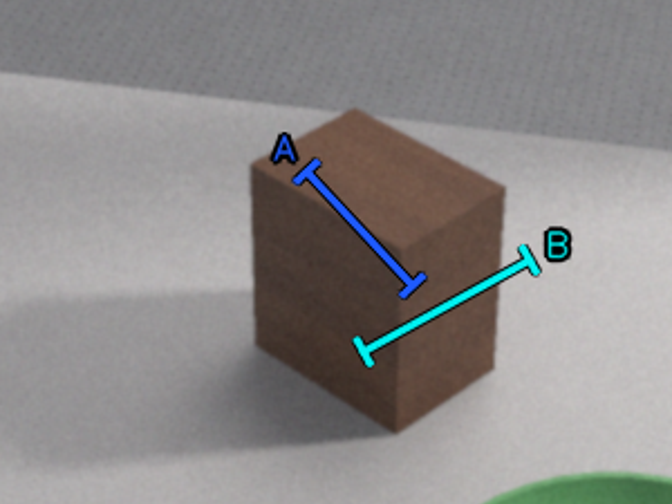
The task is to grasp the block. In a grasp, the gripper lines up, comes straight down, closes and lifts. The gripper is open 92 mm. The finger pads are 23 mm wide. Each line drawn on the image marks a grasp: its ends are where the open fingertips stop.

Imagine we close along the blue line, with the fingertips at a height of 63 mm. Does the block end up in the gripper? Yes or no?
No
